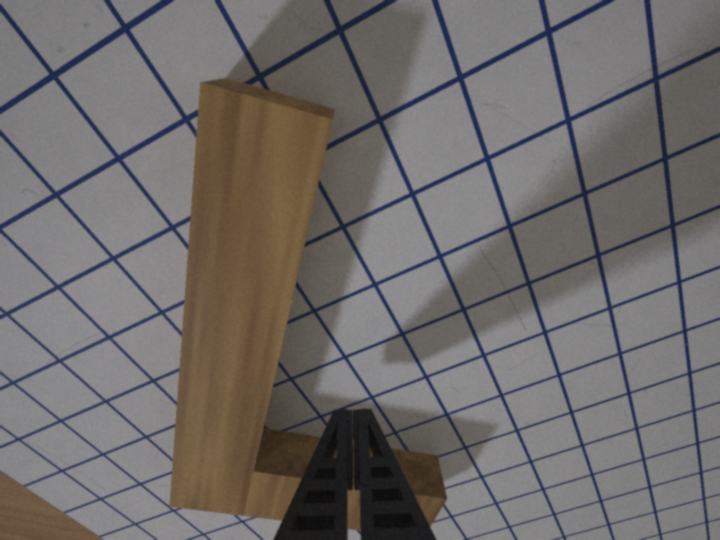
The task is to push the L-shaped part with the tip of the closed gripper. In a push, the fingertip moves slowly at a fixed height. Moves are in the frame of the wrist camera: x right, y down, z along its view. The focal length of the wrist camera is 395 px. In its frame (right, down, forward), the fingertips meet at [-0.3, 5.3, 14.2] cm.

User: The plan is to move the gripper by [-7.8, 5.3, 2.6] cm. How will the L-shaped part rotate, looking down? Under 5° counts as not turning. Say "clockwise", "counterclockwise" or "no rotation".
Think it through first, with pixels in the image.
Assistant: The push goes from [352, 417] to [170, 518].
In the image, it goes mostly left.
The center of mass is at [278, 399]. Projected to the push's height, it's at [276, 411].
The push's line passes below the center of mass.
Pushing left, below the center of mass, turns it clockwise.
Answer: clockwise
